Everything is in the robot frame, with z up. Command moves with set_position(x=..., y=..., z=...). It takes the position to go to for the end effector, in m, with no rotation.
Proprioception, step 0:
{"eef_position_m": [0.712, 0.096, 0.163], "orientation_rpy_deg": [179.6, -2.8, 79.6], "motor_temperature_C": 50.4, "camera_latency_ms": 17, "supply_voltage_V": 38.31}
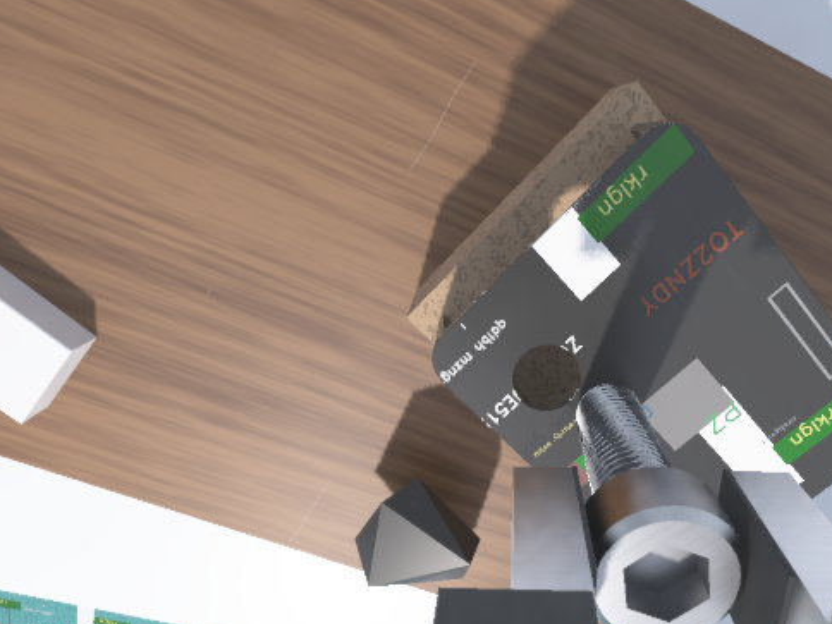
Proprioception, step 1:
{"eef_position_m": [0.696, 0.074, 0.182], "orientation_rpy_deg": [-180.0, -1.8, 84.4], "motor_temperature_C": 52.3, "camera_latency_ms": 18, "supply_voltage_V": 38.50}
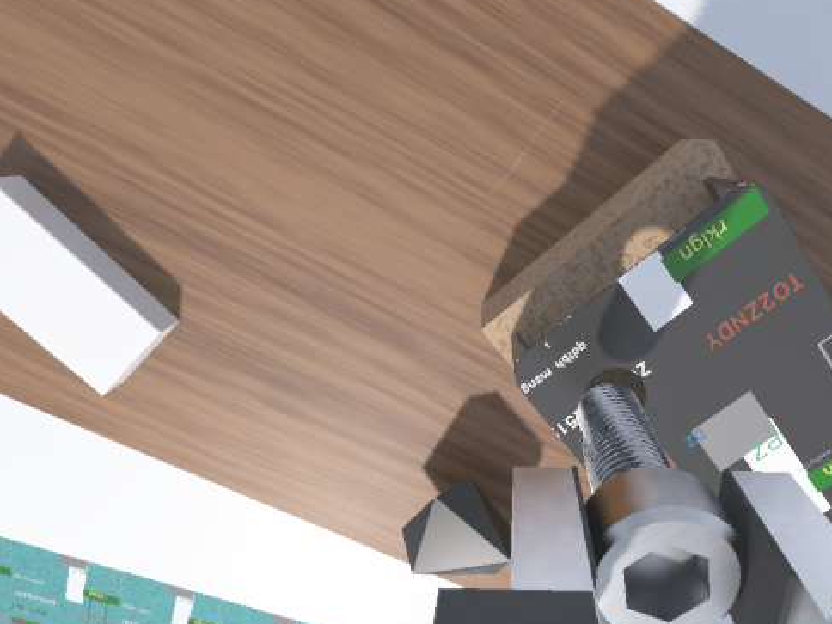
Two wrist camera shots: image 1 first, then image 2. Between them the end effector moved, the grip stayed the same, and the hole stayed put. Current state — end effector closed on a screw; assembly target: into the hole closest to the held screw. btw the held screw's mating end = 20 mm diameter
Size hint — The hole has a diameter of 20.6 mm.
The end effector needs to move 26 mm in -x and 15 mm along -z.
set_position(x=0.670, y=0.074, z=0.167)
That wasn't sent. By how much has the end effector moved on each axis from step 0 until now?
[-0.016, -0.022, 0.019]
